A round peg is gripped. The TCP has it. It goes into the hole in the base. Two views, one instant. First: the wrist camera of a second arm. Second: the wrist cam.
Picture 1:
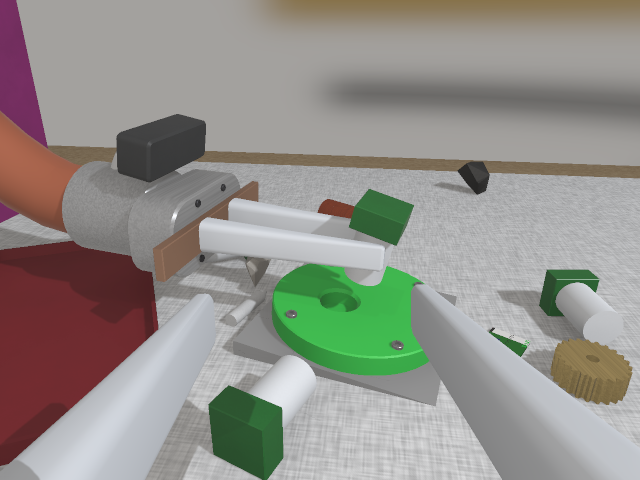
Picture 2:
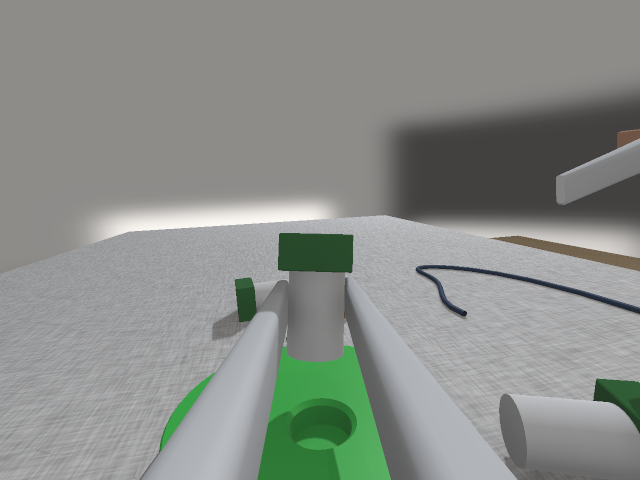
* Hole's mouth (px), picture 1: x=339, y=299
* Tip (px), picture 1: x=363, y=273
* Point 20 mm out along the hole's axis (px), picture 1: x=342, y=273
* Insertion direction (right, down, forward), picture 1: [-0.09, 0.91, 0.40]
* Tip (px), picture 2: x=314, y=352
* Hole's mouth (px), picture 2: x=320, y=420
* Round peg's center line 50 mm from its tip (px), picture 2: x=318, y=237
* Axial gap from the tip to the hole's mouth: 22.0 mm
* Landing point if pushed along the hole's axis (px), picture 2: x=316, y=400
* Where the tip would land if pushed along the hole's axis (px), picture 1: x=358, y=303
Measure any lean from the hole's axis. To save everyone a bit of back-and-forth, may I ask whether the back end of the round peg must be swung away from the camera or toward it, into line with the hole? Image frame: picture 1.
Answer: Away
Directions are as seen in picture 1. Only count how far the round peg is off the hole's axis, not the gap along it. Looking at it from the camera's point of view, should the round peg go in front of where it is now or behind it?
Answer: behind
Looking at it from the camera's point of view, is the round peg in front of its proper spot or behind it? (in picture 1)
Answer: front
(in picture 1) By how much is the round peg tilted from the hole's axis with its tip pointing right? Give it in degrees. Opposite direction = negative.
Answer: -8
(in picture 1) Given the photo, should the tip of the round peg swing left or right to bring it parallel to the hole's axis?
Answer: Right
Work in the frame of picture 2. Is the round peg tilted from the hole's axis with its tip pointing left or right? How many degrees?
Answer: Left, 4°
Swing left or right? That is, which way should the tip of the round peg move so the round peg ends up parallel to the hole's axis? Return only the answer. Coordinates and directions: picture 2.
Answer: Right
